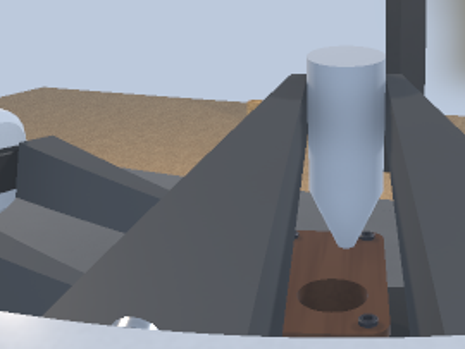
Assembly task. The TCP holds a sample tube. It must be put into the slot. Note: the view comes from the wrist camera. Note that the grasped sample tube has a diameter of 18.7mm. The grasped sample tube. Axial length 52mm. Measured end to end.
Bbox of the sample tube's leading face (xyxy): [337, 239, 354, 248]
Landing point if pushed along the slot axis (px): (345, 292)
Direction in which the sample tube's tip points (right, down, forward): [0.00, 0.96, 0.29]
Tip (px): (346, 243)
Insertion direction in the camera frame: [-0.01, 0.99, 0.14]
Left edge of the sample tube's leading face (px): (337, 243)

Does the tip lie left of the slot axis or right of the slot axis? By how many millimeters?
Right, 4 mm

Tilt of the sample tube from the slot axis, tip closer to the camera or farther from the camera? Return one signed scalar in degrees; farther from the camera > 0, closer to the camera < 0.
9

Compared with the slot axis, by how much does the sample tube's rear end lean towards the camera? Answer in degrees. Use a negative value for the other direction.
9
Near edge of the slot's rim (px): (332, 312)
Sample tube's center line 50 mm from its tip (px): (346, 62)
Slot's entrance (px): (332, 294)
